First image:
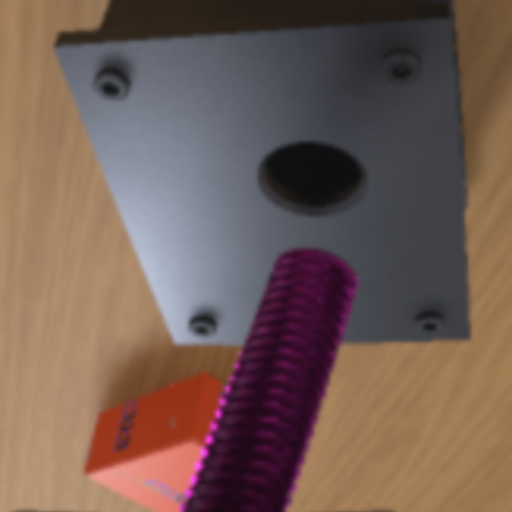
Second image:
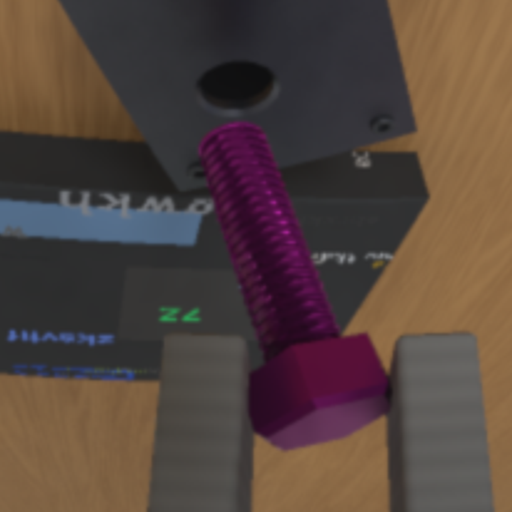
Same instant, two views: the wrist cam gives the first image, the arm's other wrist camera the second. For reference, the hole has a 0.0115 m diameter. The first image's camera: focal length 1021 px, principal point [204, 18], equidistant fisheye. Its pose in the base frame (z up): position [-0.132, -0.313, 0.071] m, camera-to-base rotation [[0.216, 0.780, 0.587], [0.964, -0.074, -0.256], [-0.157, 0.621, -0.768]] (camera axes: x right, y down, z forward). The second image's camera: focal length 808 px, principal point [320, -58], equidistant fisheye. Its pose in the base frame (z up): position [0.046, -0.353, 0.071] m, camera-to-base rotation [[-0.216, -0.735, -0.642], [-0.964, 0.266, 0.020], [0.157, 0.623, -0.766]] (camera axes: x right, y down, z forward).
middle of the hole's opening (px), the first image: [312, 180]
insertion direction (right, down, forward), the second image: [-0.16, -0.62, 0.77]
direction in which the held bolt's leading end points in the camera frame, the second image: [-0.32, -0.60, 0.73]
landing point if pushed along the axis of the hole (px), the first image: [324, 195]

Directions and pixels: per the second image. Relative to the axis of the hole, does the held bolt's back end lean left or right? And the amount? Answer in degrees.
right, 10°

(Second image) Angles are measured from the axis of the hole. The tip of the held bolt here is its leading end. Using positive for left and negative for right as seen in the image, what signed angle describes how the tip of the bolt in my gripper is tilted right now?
10°
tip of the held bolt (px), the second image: [231, 142]
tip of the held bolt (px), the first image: [316, 274]
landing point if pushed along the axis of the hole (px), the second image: [224, 80]

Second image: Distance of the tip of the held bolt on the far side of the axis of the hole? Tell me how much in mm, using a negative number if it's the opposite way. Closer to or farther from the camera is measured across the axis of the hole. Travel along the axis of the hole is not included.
-2.5

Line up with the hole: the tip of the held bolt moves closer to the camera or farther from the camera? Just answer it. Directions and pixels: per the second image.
farther
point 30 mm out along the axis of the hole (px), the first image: [285, 402]

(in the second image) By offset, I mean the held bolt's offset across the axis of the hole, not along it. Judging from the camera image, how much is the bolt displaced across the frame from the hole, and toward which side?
1.7 mm toward the left

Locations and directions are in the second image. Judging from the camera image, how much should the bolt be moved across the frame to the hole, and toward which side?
1.7 mm toward the right
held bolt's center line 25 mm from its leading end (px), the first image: [250, 466]
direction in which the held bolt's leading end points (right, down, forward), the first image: [0.32, -0.59, 0.74]
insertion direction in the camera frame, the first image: [0.16, -0.62, 0.77]
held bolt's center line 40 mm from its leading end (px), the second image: [324, 403]
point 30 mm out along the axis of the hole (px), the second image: [258, 263]
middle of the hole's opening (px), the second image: [237, 90]

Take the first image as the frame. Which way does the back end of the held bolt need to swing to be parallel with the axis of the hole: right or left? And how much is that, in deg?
right, 10°
